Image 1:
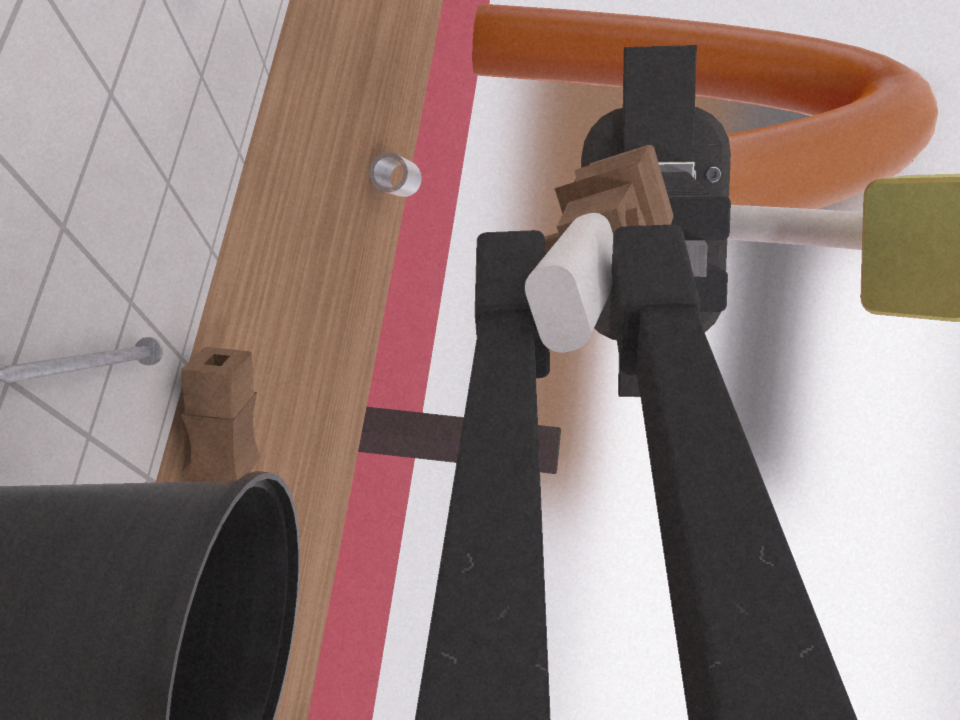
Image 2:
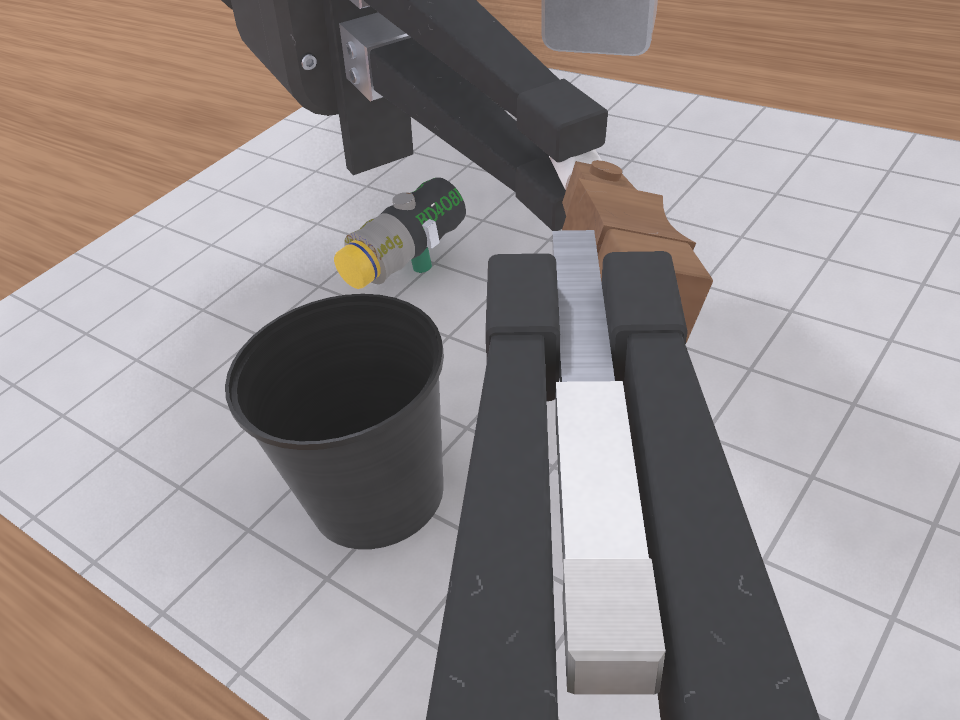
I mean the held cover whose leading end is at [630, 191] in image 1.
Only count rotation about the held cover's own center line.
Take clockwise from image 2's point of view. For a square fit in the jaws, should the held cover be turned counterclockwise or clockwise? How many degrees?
16.6 deg counterclockwise

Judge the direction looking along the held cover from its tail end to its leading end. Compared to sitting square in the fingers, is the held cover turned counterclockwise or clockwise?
Counterclockwise
